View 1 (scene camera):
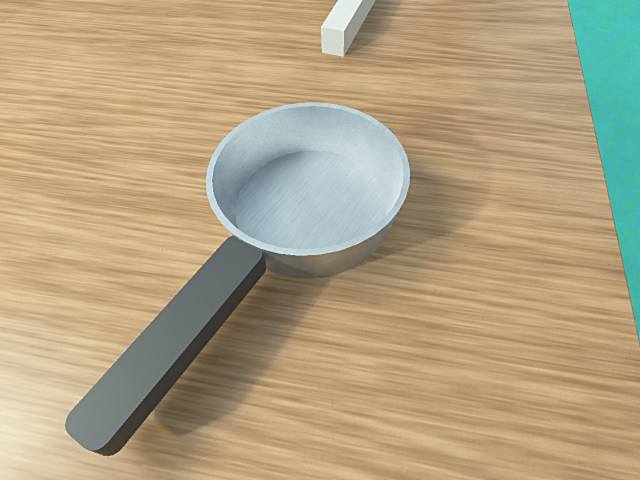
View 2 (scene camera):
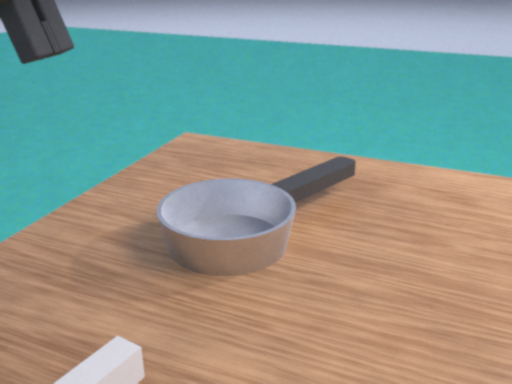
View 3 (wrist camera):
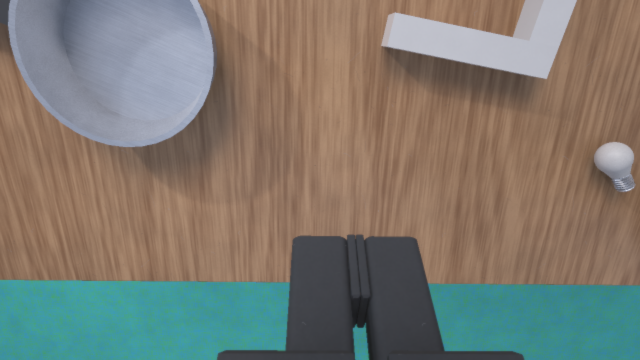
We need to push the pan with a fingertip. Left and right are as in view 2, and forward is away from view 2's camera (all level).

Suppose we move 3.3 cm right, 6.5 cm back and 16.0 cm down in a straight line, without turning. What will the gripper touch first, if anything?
The L-shaped plastic piece
